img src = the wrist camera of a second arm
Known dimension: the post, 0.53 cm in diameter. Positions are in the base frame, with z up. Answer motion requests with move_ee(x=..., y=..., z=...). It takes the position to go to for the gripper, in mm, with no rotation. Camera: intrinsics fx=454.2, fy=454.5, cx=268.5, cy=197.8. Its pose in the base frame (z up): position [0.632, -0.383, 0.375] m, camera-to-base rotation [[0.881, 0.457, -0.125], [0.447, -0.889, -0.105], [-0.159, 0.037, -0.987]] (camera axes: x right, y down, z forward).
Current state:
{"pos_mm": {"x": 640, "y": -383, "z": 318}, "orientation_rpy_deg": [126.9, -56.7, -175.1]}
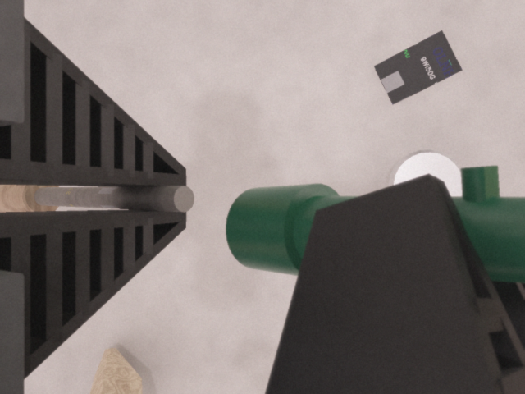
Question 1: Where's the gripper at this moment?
{"x": 640, "y": -383, "z": 318}
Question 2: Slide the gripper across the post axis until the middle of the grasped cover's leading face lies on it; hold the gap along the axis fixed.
move_ee(x=639, y=-378, z=316)
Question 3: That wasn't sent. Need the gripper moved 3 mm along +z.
move_ee(x=640, y=-383, z=321)
